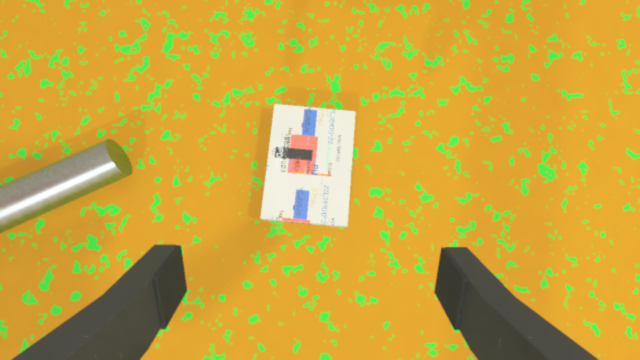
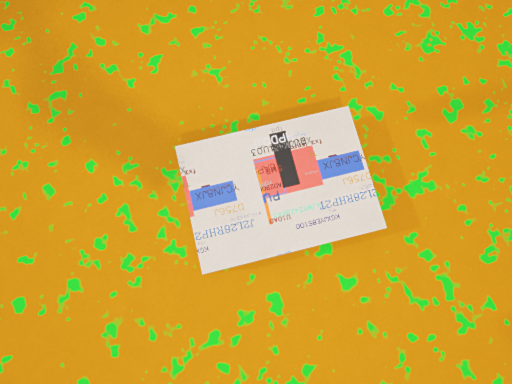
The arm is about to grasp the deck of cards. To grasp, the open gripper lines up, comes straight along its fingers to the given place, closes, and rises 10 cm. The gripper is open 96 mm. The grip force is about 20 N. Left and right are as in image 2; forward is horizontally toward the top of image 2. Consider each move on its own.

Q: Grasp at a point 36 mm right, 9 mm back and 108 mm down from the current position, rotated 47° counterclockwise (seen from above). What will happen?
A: It slips out as the fingers close.

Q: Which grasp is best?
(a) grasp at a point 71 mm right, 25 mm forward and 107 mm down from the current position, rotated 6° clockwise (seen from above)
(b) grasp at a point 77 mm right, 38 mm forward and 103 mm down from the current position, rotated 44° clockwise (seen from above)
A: (a)

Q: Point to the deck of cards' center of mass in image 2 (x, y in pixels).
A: (277, 189)

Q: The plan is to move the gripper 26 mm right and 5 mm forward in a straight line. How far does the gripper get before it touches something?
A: All the way

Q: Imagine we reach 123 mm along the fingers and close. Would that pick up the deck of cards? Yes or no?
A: Yes

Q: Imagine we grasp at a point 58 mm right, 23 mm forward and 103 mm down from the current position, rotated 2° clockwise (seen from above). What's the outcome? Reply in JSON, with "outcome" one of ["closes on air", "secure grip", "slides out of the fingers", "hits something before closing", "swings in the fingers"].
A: {"outcome": "secure grip"}

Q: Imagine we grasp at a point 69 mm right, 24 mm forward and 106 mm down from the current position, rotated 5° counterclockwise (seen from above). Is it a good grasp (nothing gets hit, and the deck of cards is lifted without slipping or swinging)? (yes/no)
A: yes

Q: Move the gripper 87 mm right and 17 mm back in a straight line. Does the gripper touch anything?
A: No.

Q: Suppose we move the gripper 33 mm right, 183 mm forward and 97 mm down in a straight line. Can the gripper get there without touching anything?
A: Yes

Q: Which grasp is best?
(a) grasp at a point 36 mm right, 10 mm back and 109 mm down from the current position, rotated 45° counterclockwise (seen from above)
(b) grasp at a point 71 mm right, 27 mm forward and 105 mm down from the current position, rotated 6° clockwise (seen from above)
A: (b)

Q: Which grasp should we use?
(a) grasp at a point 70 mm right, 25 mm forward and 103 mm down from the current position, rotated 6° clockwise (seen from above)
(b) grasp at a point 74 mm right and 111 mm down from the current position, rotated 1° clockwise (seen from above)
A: (a)
